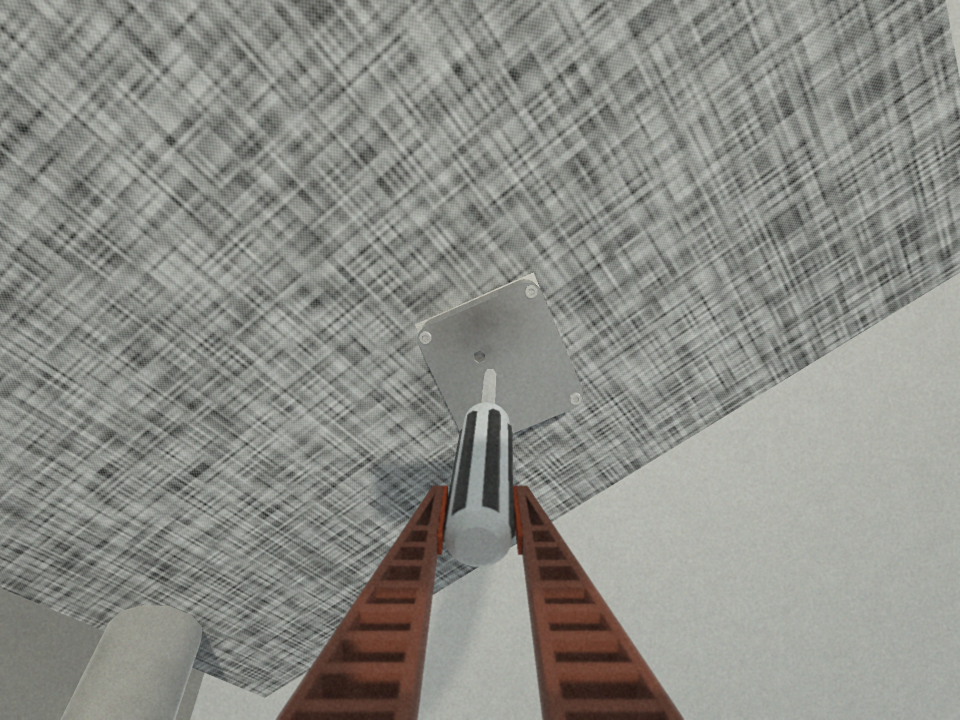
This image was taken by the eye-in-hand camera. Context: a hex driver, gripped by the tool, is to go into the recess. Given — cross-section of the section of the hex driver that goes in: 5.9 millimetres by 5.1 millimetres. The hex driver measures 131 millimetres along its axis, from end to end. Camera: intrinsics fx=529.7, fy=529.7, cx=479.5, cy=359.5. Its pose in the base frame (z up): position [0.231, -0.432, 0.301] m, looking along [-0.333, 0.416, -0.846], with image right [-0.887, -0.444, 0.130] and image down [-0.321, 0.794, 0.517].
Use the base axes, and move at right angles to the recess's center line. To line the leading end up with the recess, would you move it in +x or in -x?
+x
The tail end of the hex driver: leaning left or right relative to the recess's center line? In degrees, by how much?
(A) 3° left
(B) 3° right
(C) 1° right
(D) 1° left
A
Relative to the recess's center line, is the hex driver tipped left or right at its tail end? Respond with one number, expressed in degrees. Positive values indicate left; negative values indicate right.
3
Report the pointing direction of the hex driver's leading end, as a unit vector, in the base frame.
[-0.25, 0.11, -0.96]
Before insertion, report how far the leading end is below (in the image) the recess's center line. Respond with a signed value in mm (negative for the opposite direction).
2.4
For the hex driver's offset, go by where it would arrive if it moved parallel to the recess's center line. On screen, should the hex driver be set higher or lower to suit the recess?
higher
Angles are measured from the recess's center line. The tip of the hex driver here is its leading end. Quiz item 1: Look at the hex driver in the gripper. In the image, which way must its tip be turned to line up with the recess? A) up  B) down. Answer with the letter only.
B
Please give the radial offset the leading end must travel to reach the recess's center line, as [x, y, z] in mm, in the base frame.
[5.7, 0.3, -1.4]
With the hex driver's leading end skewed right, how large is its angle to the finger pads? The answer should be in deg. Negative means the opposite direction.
3
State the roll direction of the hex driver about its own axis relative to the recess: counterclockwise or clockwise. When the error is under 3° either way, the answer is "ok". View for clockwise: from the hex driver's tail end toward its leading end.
Clockwise
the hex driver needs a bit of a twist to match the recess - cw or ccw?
ccw
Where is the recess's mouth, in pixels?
(479, 357)
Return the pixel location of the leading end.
(490, 373)
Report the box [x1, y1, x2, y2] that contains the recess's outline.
[474, 351, 484, 362]
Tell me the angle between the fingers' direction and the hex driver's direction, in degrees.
6°
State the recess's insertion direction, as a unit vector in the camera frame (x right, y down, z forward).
[0.00, -0.24, 0.97]
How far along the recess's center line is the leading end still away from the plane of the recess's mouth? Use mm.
Unclear when looking along the axis: roughly 8 to 38 mm. A look from the side would settle it.
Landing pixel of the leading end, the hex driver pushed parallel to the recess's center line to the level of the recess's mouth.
(489, 361)
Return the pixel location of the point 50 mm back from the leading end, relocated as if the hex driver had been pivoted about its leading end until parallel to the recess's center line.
(492, 405)
